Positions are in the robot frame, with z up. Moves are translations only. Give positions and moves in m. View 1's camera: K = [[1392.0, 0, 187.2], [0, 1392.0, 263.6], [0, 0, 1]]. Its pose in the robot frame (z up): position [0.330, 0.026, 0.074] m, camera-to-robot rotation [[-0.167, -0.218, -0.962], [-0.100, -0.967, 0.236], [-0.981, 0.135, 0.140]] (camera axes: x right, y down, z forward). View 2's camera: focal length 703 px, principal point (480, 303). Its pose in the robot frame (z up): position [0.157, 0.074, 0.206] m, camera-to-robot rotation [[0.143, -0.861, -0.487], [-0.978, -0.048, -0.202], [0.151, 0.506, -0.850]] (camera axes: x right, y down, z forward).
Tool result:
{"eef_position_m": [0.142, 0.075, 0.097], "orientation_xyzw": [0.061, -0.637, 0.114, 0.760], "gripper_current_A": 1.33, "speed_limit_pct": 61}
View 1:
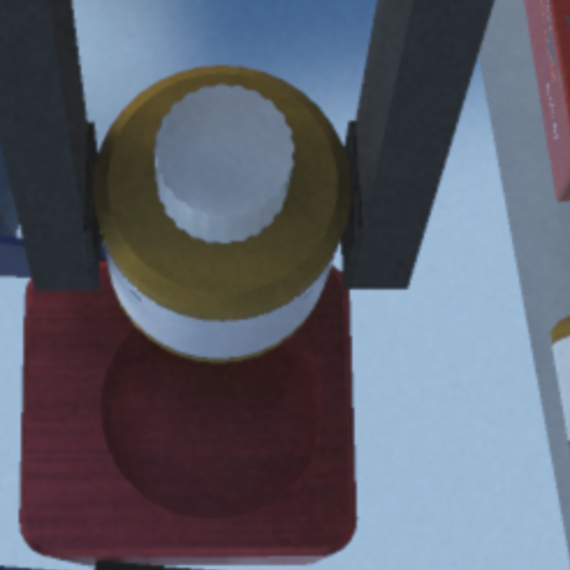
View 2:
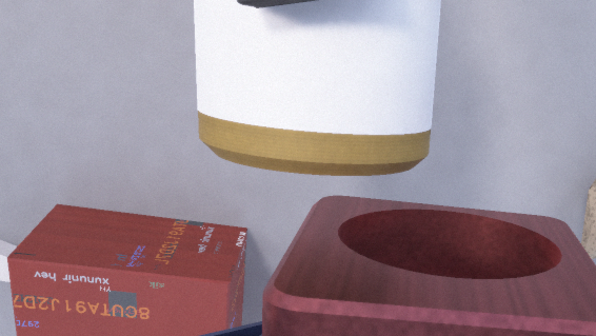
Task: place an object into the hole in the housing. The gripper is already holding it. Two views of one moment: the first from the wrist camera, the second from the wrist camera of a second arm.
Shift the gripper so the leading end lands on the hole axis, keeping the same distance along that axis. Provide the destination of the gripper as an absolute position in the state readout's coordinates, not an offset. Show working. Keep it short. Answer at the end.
Now at [0.142, 0.075, 0.097]
Move by [0.000, -0.021, 0.003]
x: 0.142 + 0.000 = 0.142
y: 0.075 - 0.021 = 0.054
z: 0.097 + 0.003 = 0.100
Answer: [0.142, 0.054, 0.100]
